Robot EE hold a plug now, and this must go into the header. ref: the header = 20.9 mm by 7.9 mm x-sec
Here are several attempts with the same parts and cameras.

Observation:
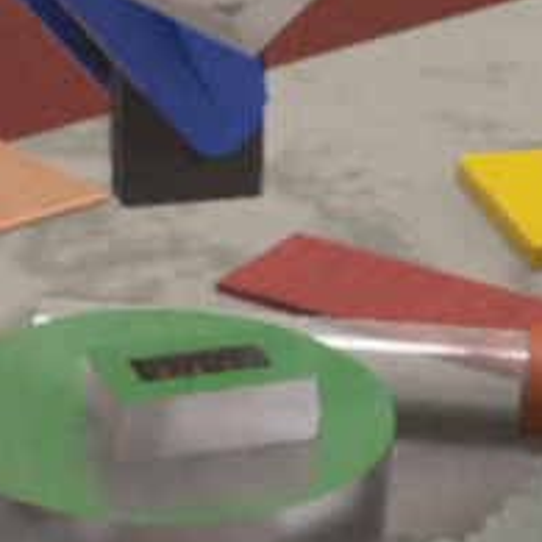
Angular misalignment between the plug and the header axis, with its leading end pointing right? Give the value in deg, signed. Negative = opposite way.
1
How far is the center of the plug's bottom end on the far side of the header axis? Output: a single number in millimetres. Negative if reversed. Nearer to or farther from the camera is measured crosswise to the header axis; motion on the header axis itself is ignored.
-2.6
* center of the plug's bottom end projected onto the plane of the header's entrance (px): (181, 369)

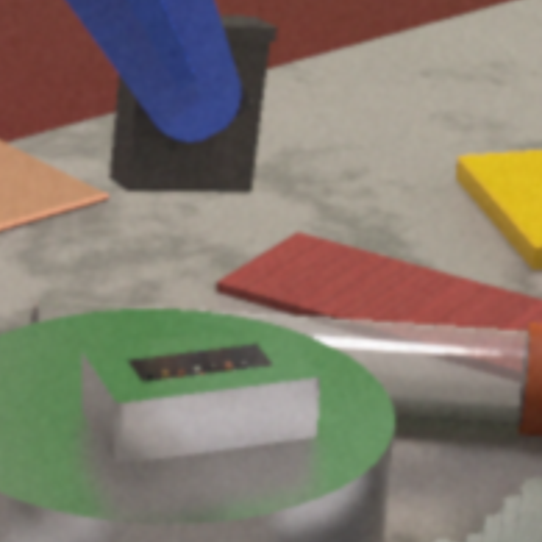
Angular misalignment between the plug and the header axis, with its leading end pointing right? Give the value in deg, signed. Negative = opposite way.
-5
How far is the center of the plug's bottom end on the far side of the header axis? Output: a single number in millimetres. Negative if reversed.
17.5
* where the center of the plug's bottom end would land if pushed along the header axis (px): (177, 312)

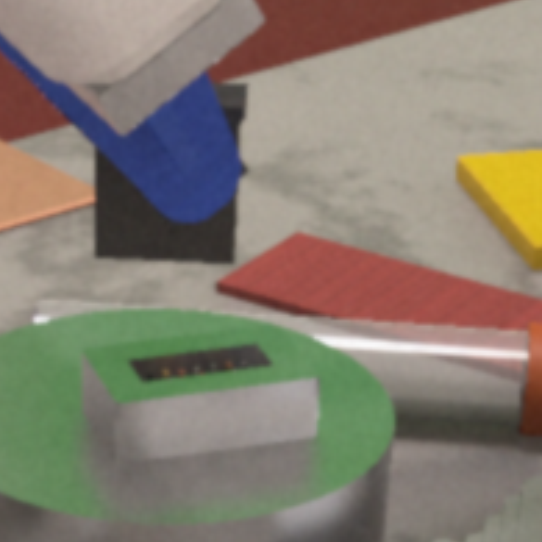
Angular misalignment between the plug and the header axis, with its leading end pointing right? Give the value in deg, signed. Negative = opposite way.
0
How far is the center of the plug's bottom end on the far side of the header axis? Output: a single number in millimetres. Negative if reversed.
3.7
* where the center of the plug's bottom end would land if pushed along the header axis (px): (163, 351)

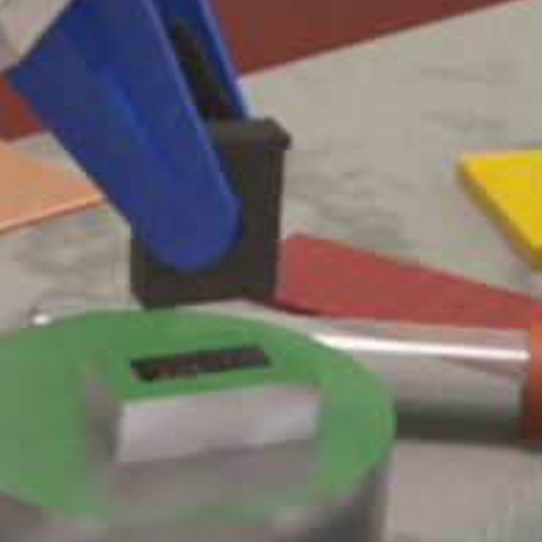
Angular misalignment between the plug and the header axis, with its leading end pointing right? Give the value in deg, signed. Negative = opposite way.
0
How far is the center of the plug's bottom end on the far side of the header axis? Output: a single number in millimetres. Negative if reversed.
0.0
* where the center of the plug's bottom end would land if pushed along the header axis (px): (200, 362)

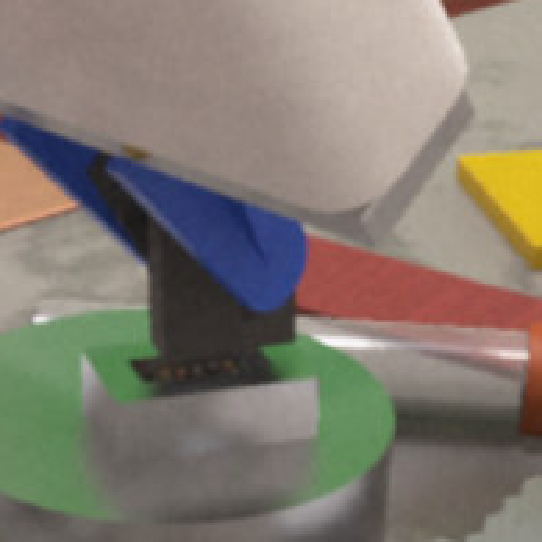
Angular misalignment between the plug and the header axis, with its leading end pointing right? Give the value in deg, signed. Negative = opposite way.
3
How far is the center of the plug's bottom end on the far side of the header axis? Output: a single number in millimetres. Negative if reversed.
1.3
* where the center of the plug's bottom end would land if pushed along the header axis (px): (222, 359)

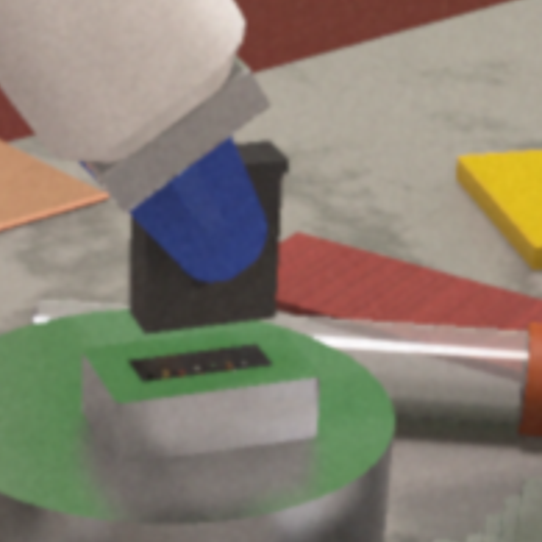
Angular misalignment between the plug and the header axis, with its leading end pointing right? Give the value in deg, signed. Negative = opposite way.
0
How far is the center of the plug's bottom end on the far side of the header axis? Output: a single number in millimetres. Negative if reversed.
-0.2
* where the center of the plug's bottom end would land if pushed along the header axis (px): (200, 363)

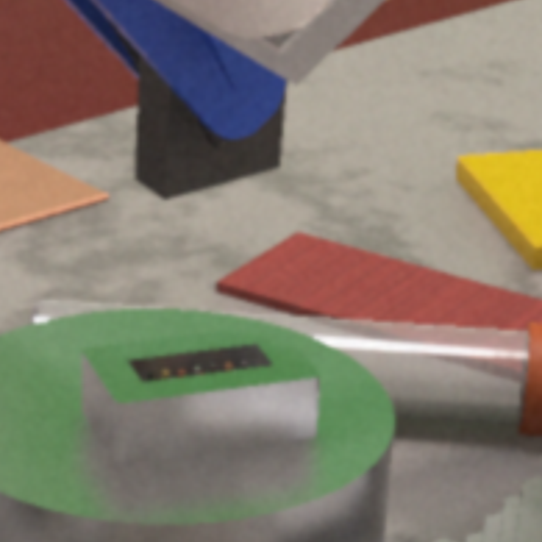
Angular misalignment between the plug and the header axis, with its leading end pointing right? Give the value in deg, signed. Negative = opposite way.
-2
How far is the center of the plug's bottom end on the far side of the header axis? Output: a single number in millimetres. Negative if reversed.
0.0
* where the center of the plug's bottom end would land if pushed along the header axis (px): (201, 362)

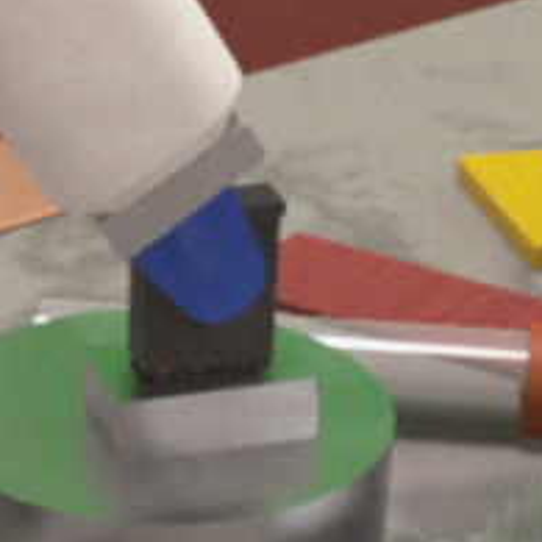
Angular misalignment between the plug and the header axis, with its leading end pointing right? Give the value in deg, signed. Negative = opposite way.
0
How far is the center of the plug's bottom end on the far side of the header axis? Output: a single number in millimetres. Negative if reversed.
0.0
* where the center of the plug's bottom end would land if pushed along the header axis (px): (200, 362)
